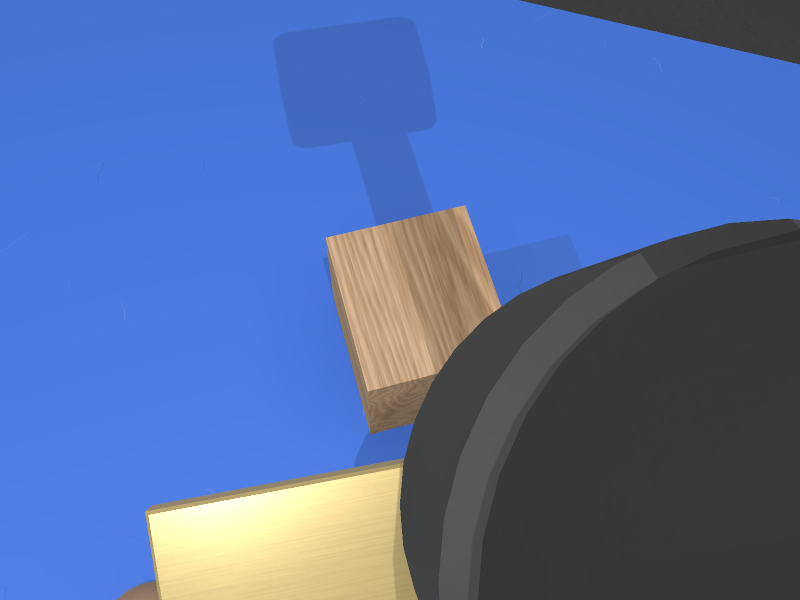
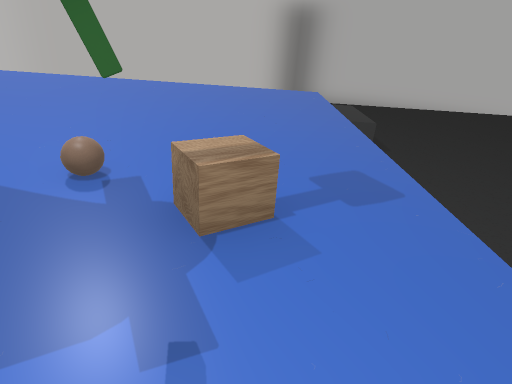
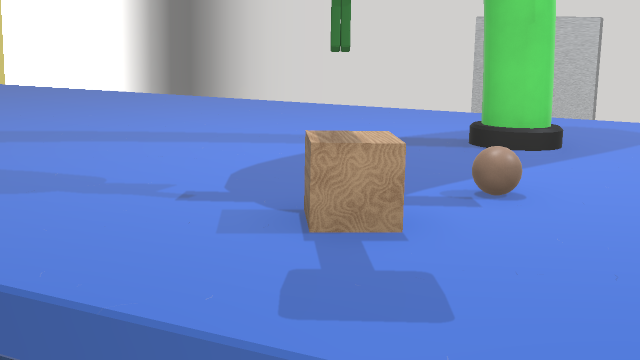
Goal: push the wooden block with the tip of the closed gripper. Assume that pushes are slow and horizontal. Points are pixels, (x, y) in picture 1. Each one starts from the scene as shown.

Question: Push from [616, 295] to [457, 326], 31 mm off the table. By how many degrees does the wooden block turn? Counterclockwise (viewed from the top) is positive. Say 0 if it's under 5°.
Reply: -11

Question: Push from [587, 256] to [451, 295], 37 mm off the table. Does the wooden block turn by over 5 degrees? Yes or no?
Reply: No

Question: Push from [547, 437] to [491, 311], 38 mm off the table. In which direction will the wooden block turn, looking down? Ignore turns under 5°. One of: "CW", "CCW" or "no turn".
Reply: CCW

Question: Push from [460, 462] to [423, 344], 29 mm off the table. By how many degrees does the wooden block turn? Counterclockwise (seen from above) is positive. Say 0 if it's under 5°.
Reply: 0

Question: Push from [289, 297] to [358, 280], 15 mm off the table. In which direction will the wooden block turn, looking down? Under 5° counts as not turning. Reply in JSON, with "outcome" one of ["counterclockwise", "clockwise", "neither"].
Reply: {"outcome": "clockwise"}

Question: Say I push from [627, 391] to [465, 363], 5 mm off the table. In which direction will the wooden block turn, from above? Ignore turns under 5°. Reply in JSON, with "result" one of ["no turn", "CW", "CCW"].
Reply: {"result": "CW"}

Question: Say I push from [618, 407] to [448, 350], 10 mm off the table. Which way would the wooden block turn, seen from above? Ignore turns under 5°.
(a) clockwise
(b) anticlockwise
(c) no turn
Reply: a
